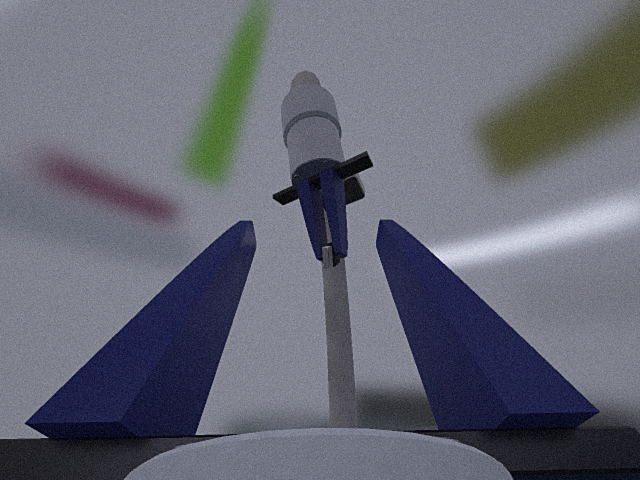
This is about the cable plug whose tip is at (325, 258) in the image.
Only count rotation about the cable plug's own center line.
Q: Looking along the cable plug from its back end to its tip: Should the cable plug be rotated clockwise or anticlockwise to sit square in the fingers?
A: Clockwise

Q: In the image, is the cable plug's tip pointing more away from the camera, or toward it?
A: Toward

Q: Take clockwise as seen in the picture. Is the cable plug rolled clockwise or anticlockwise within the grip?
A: Clockwise
